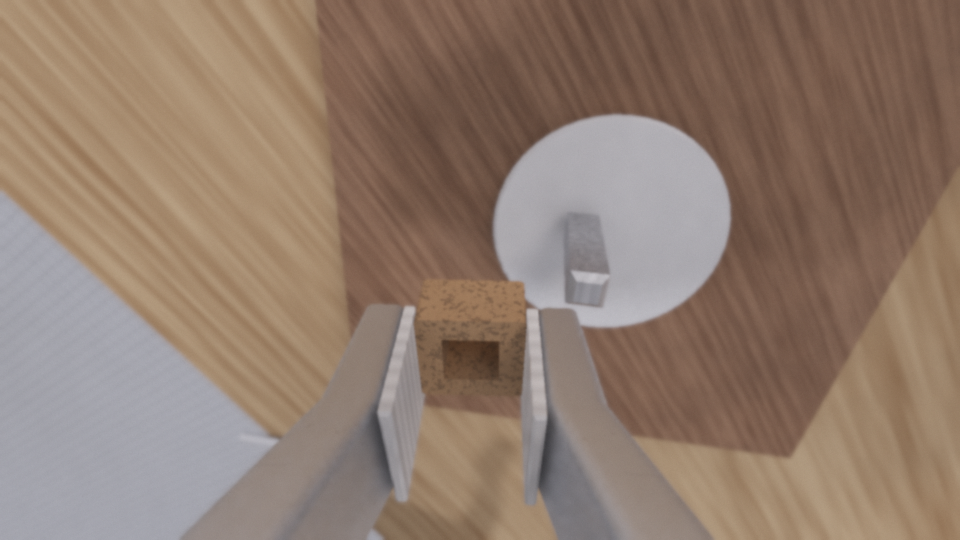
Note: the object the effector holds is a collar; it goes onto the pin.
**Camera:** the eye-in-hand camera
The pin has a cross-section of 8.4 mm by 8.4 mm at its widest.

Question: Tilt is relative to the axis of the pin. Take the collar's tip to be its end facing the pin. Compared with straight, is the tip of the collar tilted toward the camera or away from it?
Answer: The tip is tilted 7° toward the camera.
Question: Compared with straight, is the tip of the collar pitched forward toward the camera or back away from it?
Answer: The tip is pitched forward toward the camera.
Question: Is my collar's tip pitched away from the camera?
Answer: No.
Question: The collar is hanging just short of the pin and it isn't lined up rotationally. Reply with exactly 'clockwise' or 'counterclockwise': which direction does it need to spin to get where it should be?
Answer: clockwise
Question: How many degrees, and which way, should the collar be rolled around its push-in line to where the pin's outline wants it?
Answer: 3° clockwise.
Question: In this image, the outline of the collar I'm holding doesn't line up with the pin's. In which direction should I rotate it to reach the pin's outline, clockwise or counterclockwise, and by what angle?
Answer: Clockwise, 3°.
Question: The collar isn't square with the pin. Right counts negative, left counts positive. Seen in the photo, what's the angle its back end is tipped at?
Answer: -6°
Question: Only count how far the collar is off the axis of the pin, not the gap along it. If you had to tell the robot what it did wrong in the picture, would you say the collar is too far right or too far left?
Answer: I'd say it's too far left.
